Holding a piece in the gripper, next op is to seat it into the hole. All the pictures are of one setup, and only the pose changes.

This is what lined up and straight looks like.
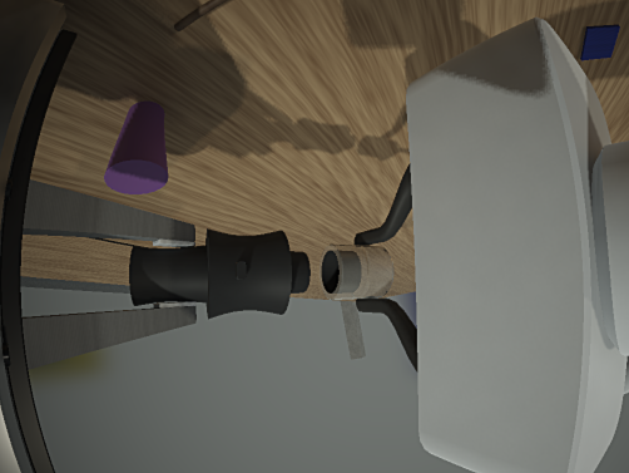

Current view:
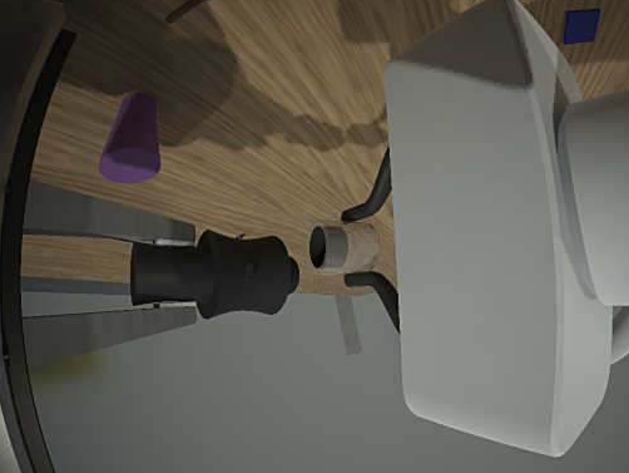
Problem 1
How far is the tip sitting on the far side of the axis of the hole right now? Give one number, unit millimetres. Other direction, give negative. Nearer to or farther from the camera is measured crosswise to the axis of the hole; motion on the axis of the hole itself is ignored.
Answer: 7
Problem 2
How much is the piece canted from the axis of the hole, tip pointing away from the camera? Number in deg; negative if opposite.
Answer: 15.6
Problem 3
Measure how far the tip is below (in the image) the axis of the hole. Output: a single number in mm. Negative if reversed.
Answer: 11
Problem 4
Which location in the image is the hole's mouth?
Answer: (317, 247)
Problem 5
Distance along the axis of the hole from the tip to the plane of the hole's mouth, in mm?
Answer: 10 mm

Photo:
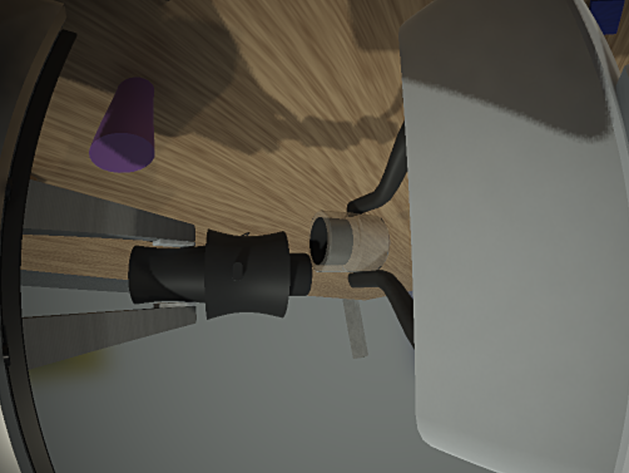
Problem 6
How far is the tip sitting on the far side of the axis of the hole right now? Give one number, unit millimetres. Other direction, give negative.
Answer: 6
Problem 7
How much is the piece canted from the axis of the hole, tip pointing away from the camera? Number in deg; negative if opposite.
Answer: -4.9
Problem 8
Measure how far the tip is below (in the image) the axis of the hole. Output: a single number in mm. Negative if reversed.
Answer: 12
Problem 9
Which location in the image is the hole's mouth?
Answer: (318, 241)
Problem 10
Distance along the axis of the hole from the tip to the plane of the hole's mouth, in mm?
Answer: 2 mm

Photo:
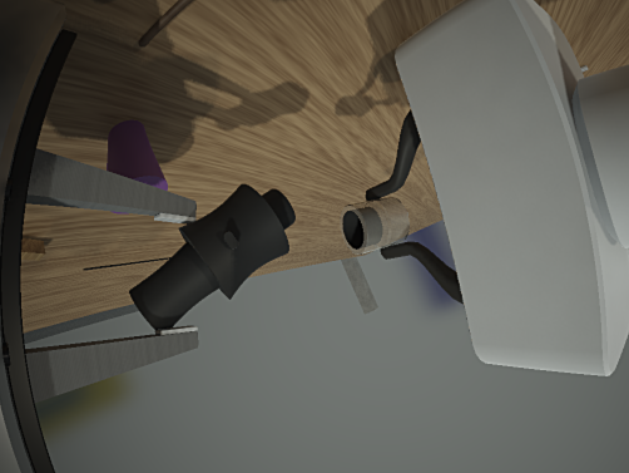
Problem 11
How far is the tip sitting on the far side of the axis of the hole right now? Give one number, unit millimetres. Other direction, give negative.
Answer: -3
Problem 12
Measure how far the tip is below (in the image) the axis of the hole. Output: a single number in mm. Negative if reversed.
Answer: -16
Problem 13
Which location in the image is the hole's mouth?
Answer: (352, 230)
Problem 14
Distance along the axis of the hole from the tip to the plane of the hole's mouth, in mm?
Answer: 28 mm

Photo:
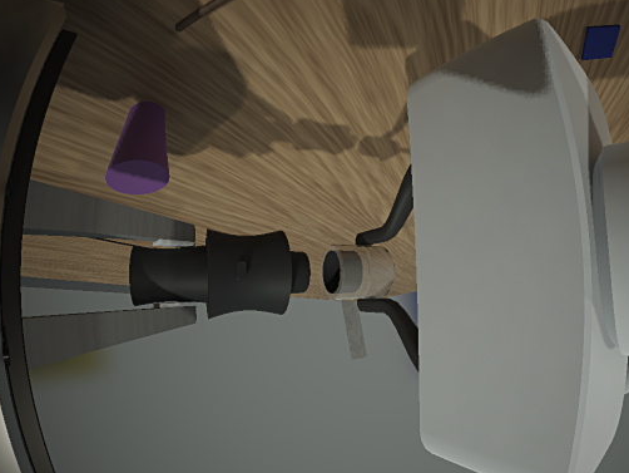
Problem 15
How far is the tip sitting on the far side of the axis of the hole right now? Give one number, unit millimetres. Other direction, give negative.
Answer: 0
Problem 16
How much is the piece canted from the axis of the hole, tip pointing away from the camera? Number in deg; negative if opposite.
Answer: 0.2
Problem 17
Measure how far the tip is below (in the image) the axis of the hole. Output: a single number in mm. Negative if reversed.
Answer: 0
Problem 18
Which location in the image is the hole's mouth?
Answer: (330, 271)
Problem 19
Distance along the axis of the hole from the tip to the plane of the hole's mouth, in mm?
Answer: 11 mm

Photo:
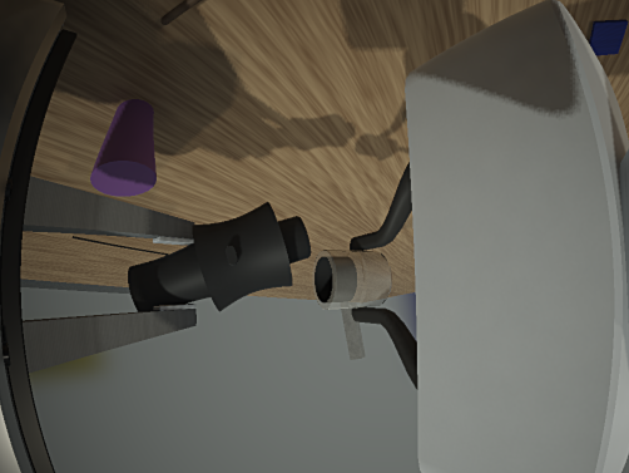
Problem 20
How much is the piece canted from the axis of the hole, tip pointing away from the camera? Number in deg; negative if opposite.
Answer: -8.7
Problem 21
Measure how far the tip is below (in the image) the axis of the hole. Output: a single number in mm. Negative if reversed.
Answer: -15
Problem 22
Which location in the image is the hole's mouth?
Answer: (323, 279)
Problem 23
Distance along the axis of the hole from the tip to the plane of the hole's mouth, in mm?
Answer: 7 mm

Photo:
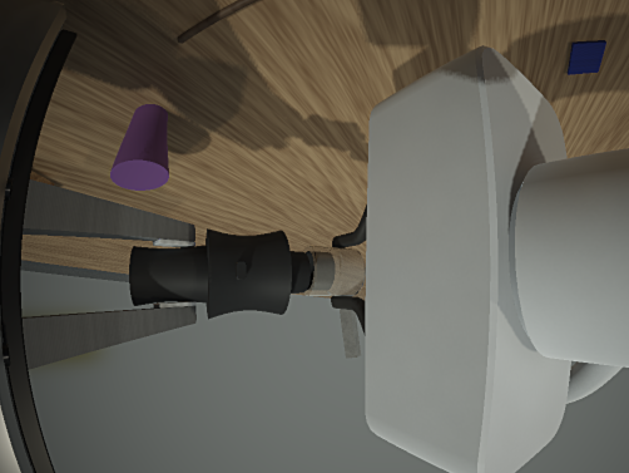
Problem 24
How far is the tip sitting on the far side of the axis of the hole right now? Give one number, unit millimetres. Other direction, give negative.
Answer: -17
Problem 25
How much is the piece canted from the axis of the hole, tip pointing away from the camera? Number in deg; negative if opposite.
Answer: 0.0
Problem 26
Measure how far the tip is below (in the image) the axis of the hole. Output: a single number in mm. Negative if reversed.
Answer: 1
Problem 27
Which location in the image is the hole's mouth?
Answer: (307, 270)
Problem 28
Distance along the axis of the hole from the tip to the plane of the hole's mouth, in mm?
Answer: 8 mm

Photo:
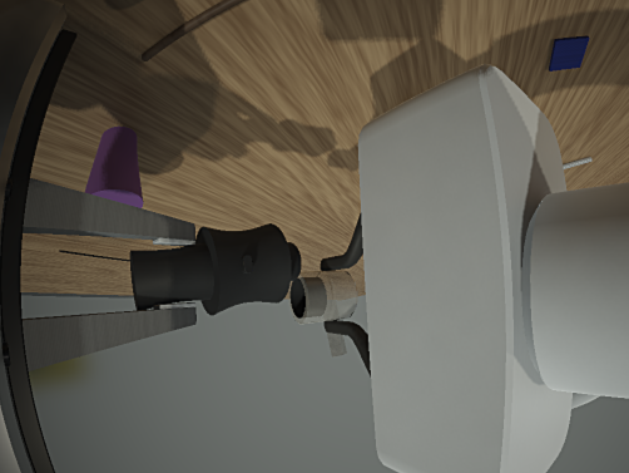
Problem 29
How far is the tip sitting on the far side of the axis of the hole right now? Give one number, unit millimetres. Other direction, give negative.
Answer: -4
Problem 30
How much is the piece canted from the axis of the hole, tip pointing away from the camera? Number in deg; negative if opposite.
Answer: 10.0
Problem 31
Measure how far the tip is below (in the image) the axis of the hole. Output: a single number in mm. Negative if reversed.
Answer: -15
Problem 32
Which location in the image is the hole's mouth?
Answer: (297, 298)
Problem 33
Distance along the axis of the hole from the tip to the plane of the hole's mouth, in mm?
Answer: 3 mm
